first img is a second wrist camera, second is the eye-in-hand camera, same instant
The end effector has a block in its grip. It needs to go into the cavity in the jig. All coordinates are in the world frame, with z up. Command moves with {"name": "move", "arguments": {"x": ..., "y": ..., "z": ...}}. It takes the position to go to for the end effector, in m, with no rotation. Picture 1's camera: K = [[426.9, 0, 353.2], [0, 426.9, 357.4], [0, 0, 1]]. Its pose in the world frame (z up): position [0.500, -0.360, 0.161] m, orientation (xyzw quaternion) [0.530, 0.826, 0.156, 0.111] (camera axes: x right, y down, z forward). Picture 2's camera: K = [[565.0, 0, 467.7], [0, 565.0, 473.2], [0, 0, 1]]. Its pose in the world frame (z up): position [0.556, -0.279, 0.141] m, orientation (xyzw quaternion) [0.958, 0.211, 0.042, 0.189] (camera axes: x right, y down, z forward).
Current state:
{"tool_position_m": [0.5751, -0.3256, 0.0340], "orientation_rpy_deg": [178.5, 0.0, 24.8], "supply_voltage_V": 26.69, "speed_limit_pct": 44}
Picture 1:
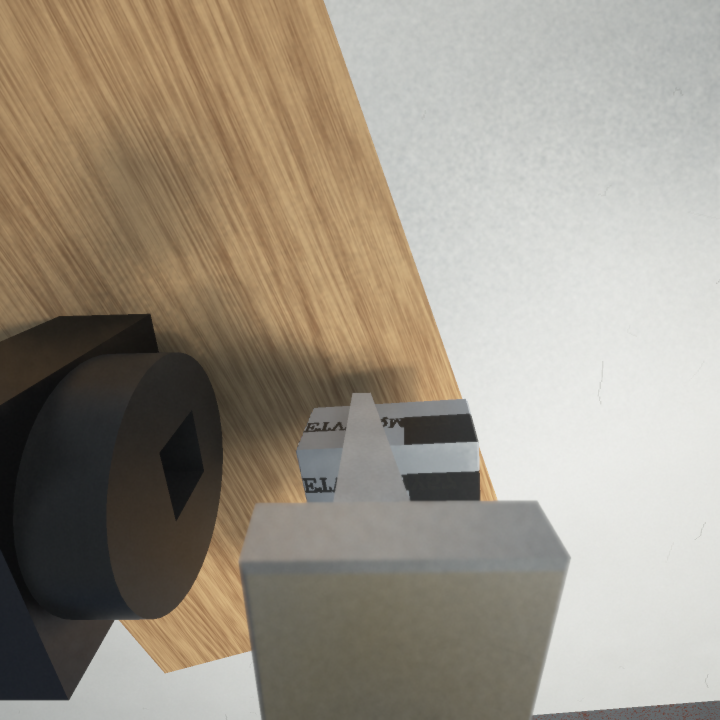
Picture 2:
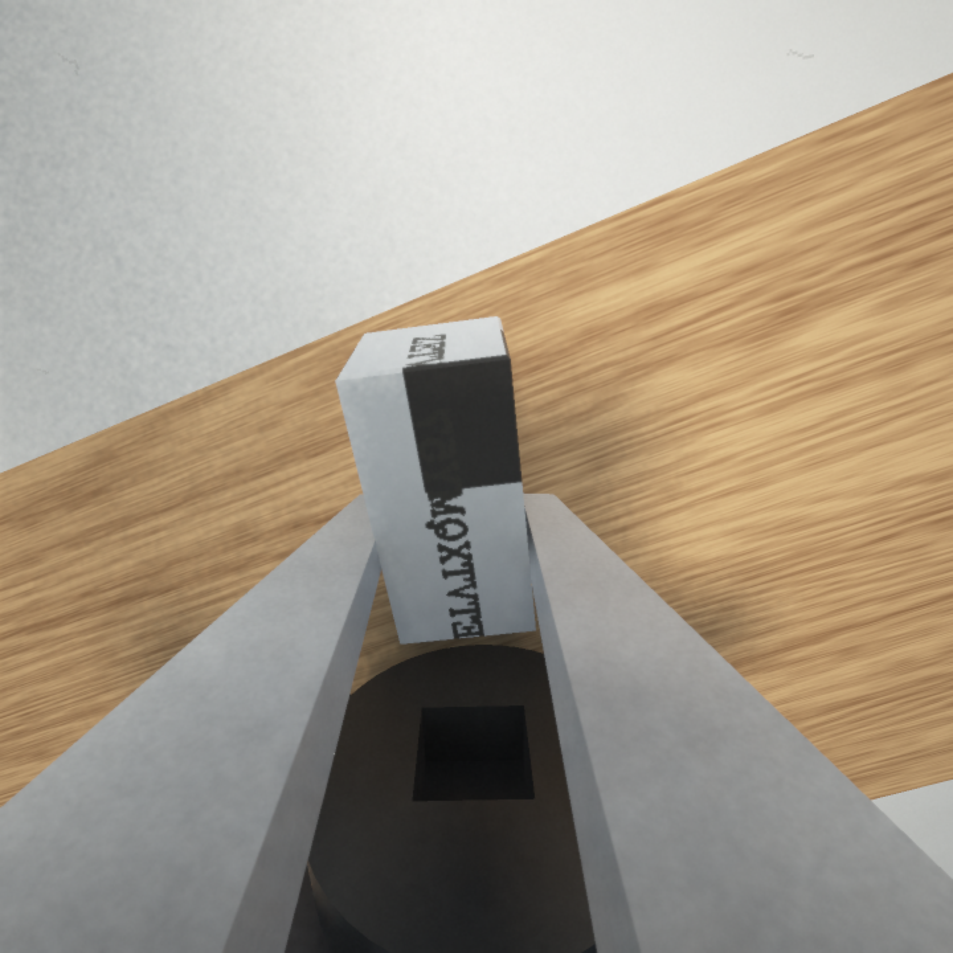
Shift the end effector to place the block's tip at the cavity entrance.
{"name": "move", "arguments": {"x": 0.5943, "y": -0.3640, "z": 0.0342}}
